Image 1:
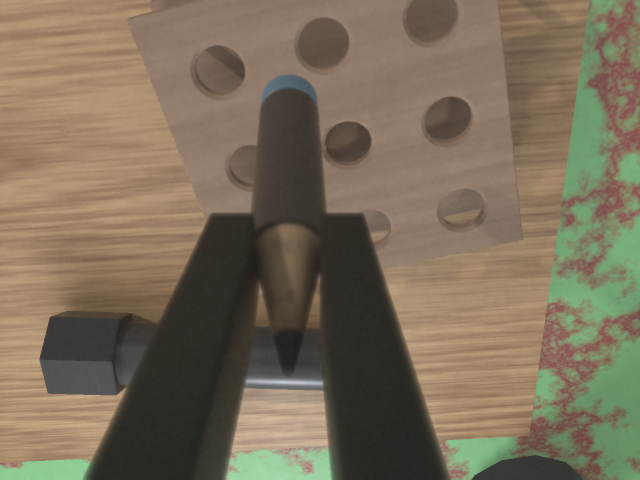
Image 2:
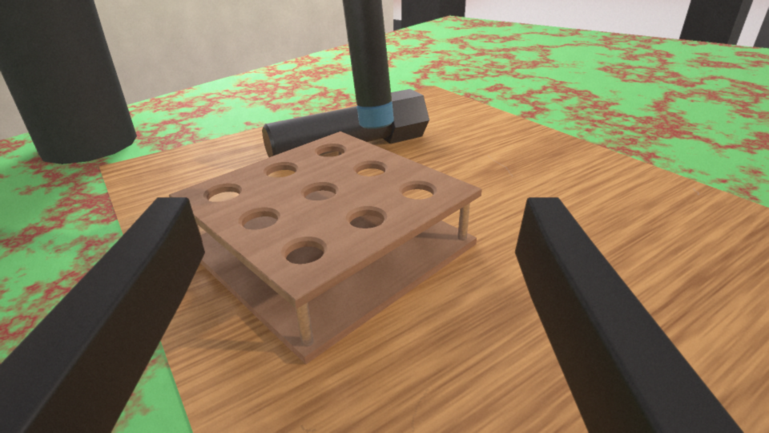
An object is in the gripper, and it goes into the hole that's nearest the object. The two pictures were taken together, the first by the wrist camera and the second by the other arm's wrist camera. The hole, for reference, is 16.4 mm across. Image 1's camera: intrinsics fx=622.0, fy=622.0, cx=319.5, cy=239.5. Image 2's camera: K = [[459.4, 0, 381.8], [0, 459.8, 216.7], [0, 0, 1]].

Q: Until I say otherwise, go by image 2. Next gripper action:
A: Swing the object's tail end 5° to the right and 4° nearer to the camera, pivoting on its leading end. Move the object 6.3 mm to the left and 8.2 mm nearer to the camera. Then slide it straight in.
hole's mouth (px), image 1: (324, 45)
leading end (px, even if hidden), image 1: (289, 99)
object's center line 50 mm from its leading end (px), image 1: (288, 204)
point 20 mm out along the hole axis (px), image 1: (324, 61)
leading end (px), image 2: (376, 123)
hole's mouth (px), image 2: (366, 216)
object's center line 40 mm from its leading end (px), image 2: (364, 22)
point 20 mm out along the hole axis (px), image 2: (364, 178)
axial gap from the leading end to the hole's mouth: 41.3 mm
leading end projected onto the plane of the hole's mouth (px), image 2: (379, 206)
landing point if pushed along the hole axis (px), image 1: (294, 59)
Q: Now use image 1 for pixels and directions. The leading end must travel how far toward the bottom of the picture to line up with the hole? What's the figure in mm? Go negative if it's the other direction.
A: -4.4
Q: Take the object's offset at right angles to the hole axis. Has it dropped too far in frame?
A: Yes
